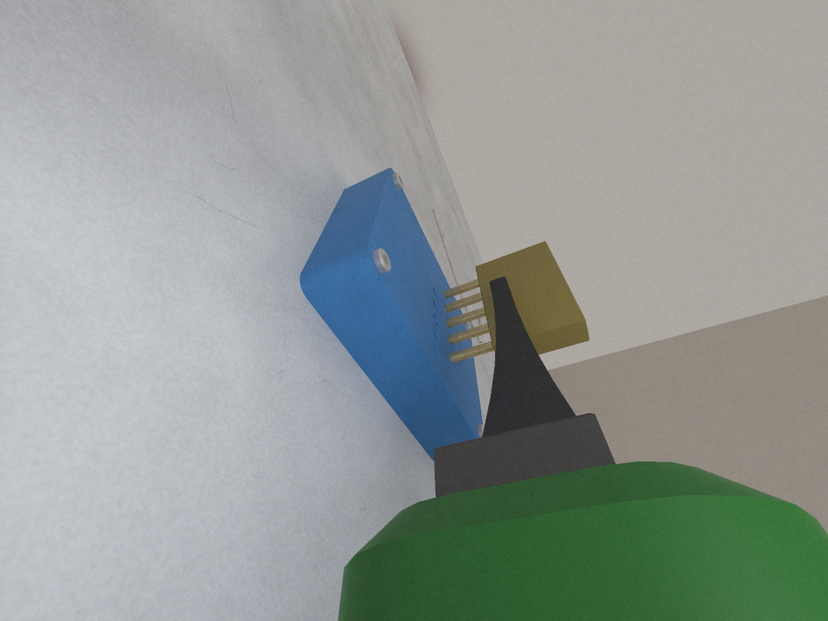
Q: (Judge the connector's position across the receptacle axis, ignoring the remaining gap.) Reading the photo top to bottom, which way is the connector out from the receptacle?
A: Toward the bottom
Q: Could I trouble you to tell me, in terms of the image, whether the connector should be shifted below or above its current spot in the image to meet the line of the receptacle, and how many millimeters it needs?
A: Above, 2.5 mm
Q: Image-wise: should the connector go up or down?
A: Up
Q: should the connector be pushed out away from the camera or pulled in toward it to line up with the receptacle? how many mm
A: pulled in toward the camera, 3.6 mm
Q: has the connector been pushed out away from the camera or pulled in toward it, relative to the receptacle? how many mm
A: pushed out away from the camera, 3.6 mm
